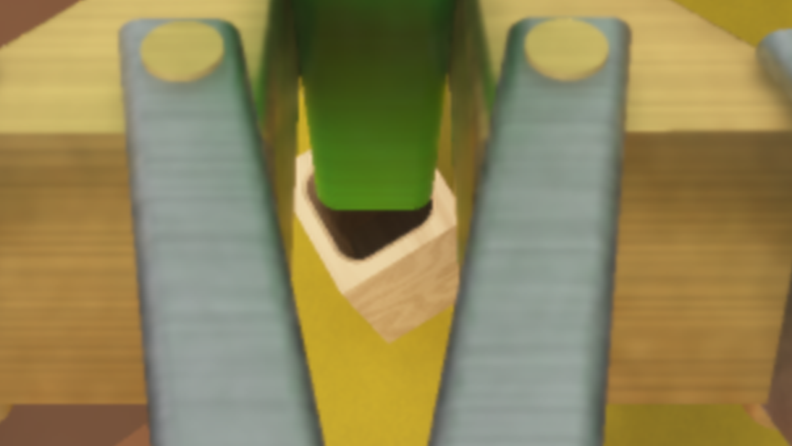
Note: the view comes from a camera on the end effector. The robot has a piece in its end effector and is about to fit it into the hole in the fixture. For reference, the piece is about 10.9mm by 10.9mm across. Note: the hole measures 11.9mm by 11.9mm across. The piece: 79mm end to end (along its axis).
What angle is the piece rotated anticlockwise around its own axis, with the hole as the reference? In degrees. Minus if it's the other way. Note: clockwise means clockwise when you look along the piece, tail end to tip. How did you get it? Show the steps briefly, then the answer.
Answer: Across its tip, its midline runs from [315, 152] to [433, 152]
Matched to the hole, that would run from [323, 181] to [425, 124]
So it's rolled about 30° clockwise
Final answer: -30
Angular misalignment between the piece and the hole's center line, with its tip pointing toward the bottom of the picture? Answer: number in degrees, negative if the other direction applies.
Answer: -1
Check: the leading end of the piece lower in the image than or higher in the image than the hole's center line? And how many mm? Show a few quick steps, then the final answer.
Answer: Tip at [374, 152], hole at [368, 194]
Gap along the axis ≈ 36.4 mm
Pushed straight in, it lands at [425, 234]
Its miss has a component of 41.8 px toward the bottom of the picture
Scale that way ≈ 8.9 px/mm
Offset = 41.8 / 8.9 = 4.7 mm
Final answer: 4.7 mm lower
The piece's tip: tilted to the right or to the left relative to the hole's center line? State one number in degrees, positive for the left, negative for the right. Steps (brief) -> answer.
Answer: Tip at [374, 152]
30 mm back along its center line: [374, 59]
If it were straight, that would be at [315, 57]
The difference has a component of 58.1 px to the right
At about 12.63 px/mm, that's 58.1 / 12.63 = 4.6 mm
Its tail end leans asin(4.6 / 30) = 9° that way, so its tip points to the left
Final answer: 9
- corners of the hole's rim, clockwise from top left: [297, 178], [387, 123], [441, 212], [348, 268]
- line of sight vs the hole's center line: 16°
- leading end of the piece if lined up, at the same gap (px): [307, 106]
